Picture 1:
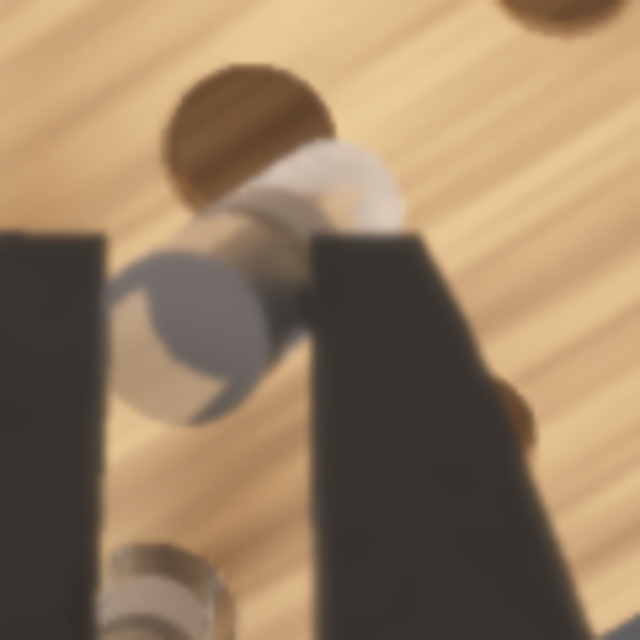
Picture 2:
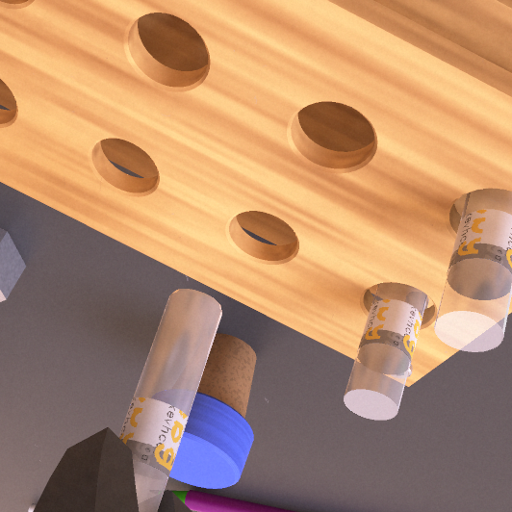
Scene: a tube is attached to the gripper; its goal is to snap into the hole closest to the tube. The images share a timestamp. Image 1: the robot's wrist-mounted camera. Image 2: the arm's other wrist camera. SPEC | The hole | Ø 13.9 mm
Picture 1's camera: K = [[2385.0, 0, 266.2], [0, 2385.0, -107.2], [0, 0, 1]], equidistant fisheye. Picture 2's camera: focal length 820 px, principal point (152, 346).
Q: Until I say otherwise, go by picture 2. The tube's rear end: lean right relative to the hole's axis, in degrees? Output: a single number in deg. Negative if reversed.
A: 4

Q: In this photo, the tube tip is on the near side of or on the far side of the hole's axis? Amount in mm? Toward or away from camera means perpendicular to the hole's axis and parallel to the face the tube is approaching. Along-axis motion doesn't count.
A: near side, 4.0 mm

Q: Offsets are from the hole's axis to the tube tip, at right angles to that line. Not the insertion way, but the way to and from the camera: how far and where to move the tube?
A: 4.0 mm farther from the camera

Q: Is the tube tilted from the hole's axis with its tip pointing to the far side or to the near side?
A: near side

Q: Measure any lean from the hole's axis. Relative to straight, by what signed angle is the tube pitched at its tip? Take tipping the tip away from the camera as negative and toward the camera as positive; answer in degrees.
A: +10°
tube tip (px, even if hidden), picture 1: (336, 207)
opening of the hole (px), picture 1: (252, 148)
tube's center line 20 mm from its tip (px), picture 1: (273, 260)
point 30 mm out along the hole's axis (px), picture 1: (221, 250)
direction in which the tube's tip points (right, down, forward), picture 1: [0.23, -0.04, 0.97]
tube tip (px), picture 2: (196, 301)
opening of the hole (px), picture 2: (261, 238)
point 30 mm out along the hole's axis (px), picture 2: (211, 360)
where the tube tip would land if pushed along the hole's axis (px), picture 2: (236, 213)
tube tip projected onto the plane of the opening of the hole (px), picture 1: (346, 136)

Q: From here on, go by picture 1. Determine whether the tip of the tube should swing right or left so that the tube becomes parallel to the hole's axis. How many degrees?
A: left, 10°
